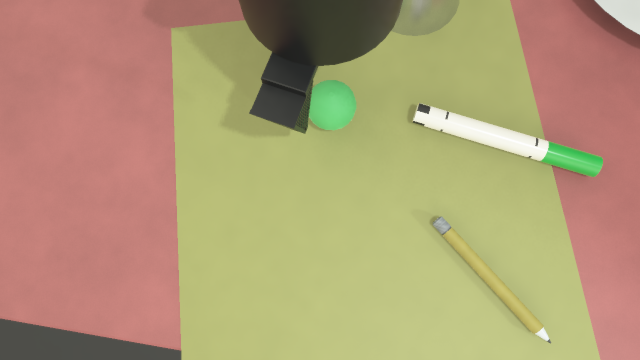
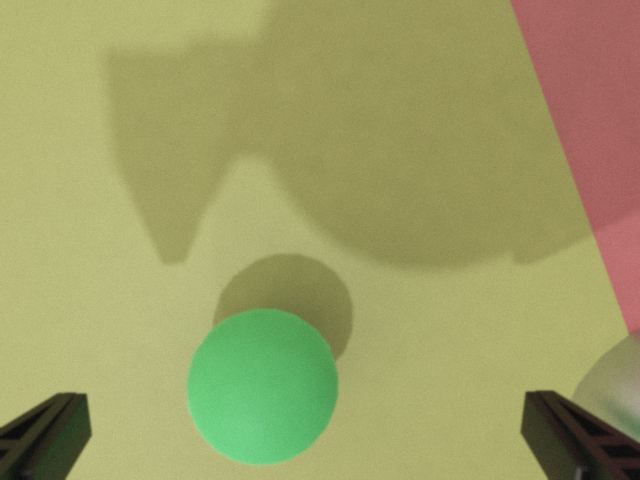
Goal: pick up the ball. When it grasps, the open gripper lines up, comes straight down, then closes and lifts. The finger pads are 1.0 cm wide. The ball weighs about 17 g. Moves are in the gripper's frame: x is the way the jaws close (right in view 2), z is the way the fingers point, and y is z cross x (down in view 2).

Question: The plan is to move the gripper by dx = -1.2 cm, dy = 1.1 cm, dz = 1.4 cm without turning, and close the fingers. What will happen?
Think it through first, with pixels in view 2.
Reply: Open fingertips: (68, 420) and (443, 418)
Their height above the table: 3.3 cm
Way in: clear.
The fingers overlap it by 0.5 cm from their tips.
They meet a corner or a slope.
That's too steep for friction to hold.
Answer: It slips out of the fingers as they lift.
